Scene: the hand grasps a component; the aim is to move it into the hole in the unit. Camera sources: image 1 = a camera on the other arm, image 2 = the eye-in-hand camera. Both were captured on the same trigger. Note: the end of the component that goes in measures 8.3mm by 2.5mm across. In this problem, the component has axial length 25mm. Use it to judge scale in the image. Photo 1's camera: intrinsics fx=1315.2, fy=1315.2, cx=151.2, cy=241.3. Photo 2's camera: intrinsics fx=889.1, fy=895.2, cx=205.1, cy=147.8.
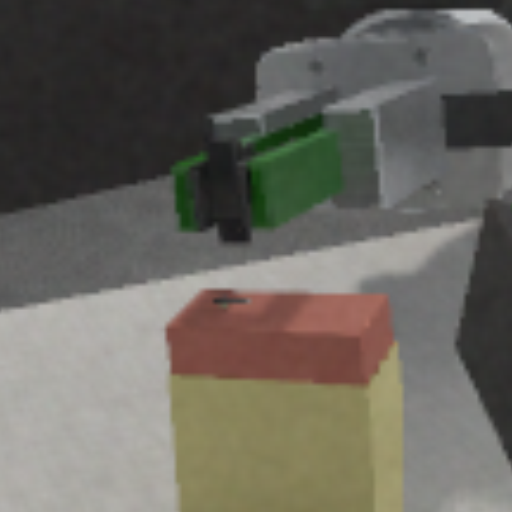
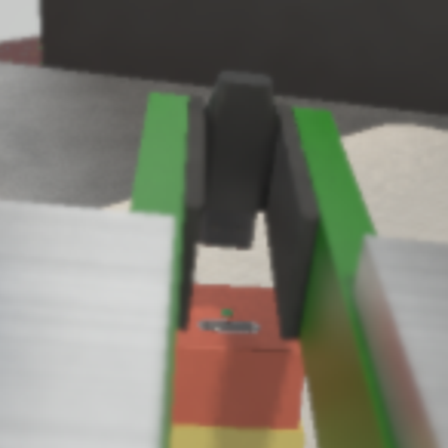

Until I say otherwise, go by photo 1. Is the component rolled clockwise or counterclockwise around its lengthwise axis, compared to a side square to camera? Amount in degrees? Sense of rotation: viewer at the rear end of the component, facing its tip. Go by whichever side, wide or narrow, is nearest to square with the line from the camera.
Unclear from this view: probably between 48° clockwise and 16° counterclockwise. A closer look or another angle would help.
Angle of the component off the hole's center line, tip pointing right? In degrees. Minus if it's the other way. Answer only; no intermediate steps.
-1
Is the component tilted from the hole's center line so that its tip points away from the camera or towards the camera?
towards
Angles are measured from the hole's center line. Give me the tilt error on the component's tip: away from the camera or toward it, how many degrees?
Toward the camera, 8°
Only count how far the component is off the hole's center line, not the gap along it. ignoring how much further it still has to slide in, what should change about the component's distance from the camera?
make it closer
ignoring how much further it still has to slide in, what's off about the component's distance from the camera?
it's too far
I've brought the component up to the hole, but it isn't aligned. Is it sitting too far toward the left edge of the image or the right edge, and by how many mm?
The right edge, 2.8 mm
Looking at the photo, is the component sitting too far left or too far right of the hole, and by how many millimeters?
Too far right, 2.8 mm
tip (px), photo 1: x=235, y=243
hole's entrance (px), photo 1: x=232, y=300
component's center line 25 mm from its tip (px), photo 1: x=223, y=141
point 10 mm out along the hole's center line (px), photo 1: x=226, y=262
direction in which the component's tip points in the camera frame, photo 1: [0.12, 0.98, 0.18]
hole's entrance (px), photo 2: x=228, y=326
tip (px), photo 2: x=224, y=245
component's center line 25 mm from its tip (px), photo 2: x=245, y=80
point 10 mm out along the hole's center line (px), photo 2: x=233, y=264
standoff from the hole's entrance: 14.0 mm
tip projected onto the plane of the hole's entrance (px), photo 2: x=217, y=334
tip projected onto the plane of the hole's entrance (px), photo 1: x=243, y=296
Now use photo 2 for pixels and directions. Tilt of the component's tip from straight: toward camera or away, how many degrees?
Away, 8°
